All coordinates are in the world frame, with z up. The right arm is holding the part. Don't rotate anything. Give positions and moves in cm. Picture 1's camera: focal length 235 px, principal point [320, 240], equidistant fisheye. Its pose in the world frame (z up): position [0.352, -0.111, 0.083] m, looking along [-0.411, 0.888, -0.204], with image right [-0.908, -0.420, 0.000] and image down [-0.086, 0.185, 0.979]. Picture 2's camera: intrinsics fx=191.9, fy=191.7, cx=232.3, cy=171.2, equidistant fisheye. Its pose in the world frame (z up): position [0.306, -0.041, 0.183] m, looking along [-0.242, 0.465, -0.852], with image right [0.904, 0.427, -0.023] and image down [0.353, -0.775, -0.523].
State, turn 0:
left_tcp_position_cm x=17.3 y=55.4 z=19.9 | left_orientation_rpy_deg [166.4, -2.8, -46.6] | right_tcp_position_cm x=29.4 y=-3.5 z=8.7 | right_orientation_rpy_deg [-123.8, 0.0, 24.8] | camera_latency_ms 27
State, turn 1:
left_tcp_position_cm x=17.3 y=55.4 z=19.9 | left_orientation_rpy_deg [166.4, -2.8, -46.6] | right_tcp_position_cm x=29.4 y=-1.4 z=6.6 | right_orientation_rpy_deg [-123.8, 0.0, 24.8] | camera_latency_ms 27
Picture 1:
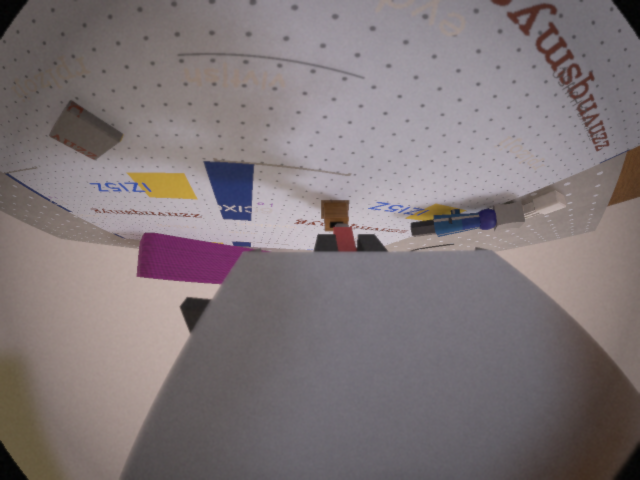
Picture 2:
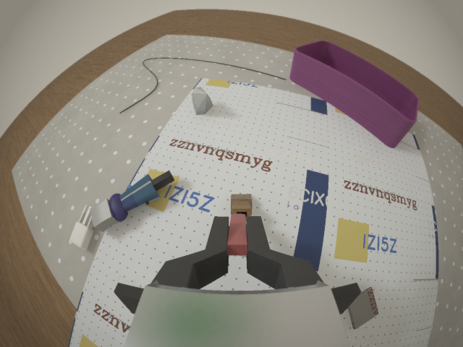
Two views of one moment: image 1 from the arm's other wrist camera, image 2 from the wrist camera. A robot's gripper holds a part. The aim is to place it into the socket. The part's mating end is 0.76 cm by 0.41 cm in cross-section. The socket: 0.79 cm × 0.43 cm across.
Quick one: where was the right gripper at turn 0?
x=29.4 y=-3.5 z=8.7

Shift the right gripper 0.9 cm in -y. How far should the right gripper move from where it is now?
x=0.0 y=-0.9 z=0.0
